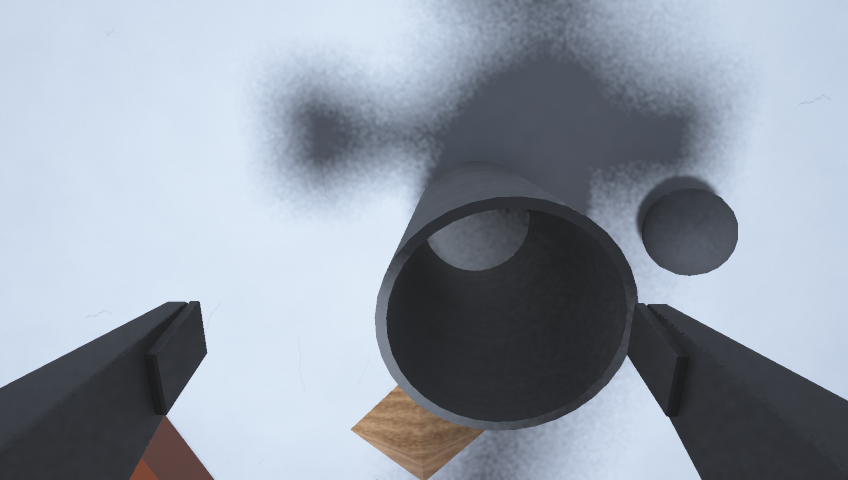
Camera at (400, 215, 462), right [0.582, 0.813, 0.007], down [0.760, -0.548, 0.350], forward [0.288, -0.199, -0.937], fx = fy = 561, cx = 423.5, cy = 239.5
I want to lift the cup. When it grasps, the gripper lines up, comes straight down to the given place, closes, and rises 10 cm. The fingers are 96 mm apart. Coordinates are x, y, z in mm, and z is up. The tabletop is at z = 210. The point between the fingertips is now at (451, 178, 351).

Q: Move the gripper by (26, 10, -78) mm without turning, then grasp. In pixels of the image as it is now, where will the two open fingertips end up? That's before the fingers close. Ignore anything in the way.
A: (351, 258) and (613, 259)

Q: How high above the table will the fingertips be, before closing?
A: 62 mm

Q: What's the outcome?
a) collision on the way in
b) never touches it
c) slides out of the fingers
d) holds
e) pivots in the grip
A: d

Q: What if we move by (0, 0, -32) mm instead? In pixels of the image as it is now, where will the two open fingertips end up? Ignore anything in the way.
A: (245, 270) and (590, 272)

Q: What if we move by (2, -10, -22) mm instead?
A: (210, 312) and (570, 313)

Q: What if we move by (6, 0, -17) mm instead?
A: (243, 309) and (617, 311)

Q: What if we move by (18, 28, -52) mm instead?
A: (369, 238) and (677, 240)
